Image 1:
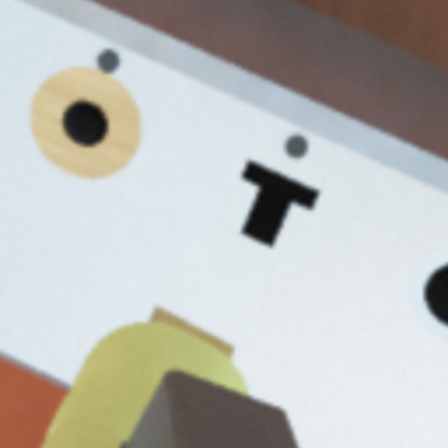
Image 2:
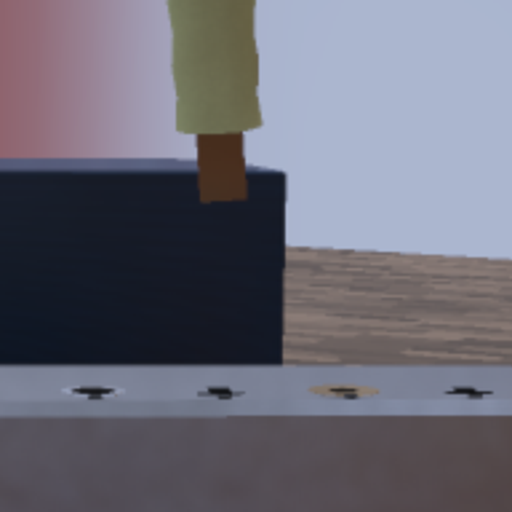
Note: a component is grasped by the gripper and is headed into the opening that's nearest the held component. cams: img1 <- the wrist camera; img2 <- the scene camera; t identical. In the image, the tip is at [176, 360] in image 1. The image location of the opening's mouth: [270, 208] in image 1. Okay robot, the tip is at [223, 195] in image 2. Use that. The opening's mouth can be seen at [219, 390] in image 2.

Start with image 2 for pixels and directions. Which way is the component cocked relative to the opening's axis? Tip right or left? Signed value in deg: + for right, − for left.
4.4
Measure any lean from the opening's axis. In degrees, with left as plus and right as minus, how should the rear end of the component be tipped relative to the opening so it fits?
-4.4°
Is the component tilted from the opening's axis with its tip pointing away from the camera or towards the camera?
Away
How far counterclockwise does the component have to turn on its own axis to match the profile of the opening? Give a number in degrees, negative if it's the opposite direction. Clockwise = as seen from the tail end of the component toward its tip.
4.9
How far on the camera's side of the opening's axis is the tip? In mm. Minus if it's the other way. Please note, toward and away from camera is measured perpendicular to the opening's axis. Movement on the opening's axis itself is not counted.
-2
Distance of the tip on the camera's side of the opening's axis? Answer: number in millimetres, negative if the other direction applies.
-2
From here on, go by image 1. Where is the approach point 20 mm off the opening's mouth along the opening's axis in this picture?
[211, 301]
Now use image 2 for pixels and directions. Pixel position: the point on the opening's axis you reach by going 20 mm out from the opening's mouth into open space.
[222, 246]
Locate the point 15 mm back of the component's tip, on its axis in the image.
[216, 88]
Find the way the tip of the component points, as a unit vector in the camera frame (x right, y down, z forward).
[0.05, 0.97, 0.23]
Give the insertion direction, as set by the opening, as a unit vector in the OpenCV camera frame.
[-0.02, 1.00, 0.07]
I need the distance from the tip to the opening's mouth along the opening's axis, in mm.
27
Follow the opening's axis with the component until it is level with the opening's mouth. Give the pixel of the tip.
[219, 388]
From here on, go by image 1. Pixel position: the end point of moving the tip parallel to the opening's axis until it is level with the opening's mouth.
[259, 227]
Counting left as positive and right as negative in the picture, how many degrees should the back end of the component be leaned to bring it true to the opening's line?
8.0°
